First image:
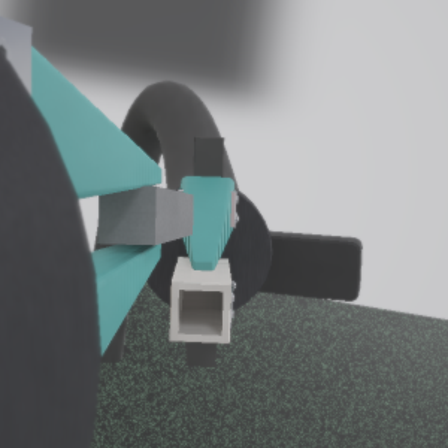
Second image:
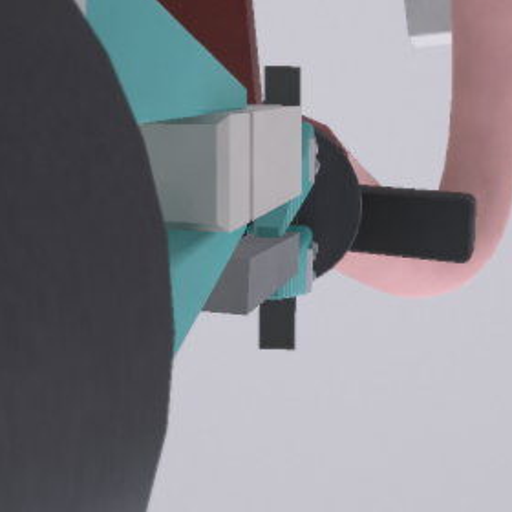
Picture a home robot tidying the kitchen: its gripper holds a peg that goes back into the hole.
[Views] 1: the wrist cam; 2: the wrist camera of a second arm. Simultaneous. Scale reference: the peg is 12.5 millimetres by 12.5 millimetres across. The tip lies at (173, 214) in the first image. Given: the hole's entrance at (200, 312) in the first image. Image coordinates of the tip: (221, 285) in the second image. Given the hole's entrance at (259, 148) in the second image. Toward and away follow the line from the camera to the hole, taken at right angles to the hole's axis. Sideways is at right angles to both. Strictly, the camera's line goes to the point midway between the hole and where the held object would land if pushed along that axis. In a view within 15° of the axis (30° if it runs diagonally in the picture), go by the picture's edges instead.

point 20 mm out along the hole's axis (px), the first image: (199, 331)
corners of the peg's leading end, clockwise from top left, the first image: (154, 194), (193, 195), (192, 234), (153, 233)
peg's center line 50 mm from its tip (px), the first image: (141, 214)
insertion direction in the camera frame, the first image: [0.03, -0.04, 1.00]
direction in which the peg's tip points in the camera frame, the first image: [0.12, 0.07, 0.99]
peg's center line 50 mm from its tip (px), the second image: (268, 257)
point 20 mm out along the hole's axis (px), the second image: (285, 141)
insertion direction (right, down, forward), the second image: [-0.28, 0.00, -0.96]
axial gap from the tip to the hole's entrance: 1.4 mm
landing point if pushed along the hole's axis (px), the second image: (219, 286)
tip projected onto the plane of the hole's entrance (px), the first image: (173, 213)
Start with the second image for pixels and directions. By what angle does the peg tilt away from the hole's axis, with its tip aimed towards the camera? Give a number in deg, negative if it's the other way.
+8
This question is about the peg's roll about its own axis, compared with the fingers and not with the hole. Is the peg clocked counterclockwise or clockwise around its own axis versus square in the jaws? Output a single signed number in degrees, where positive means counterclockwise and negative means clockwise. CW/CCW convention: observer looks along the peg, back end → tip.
0
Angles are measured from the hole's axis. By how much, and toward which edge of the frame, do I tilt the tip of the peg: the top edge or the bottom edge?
3° toward the bottom edge
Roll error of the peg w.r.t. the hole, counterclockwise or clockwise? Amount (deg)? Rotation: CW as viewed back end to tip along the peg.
counterclockwise, 1 degree
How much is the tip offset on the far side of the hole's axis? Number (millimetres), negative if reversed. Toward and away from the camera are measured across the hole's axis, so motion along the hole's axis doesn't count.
+23.1
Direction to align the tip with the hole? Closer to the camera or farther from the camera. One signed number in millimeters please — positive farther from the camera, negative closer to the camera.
-23.1
